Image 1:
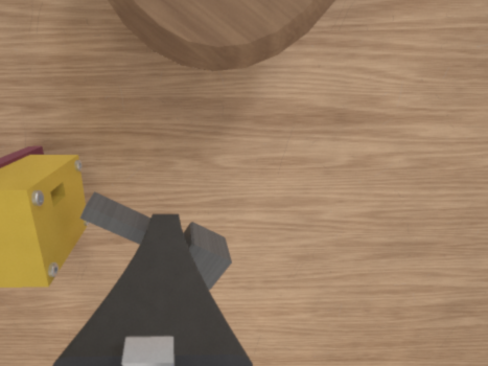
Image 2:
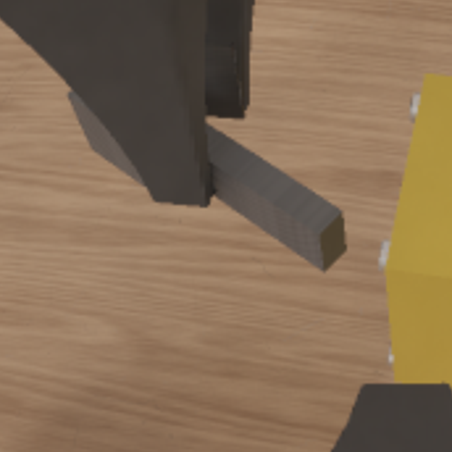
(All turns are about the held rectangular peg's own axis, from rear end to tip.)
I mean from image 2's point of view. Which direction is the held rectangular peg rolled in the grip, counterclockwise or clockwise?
Counterclockwise

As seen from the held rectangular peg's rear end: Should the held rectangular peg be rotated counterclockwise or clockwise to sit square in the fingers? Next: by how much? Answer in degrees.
6° counterclockwise

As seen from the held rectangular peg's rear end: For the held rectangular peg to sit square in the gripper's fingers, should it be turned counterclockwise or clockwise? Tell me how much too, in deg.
6° counterclockwise

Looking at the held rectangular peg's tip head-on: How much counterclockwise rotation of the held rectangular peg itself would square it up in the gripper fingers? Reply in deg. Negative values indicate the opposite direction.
-6
